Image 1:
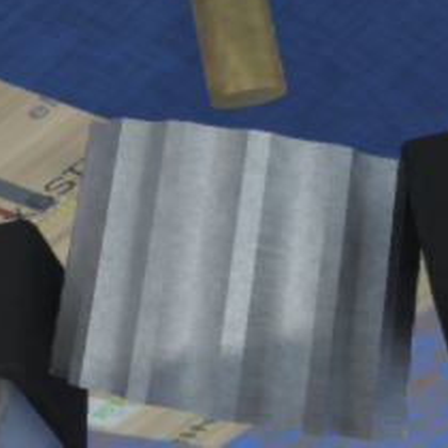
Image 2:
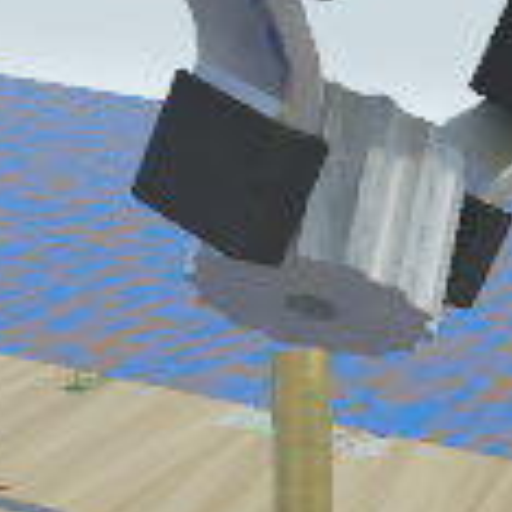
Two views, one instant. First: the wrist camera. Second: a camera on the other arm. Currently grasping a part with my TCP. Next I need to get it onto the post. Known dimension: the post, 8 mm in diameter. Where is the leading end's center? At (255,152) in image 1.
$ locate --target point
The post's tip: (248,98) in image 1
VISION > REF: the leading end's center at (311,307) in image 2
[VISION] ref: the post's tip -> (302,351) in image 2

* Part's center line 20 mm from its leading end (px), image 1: (228,360)
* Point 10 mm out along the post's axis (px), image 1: (268,194)
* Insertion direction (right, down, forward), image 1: [-0.16, -0.92, 0.35]
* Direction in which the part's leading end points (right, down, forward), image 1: [0.16, -0.95, 0.27]
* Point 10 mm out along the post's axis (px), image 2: (301,277)
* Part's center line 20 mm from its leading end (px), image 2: (340,175)
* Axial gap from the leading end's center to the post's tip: 6 mm
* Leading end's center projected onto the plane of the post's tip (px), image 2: (311,351)
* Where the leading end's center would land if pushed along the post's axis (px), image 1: (244,95)
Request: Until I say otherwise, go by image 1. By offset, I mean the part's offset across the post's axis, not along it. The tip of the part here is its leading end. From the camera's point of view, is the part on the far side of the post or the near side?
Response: The near side
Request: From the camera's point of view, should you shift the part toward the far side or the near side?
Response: The far side
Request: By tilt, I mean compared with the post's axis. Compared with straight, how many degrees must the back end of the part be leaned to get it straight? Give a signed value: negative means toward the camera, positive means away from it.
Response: -2°
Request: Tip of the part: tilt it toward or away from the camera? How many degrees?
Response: Away, 2°
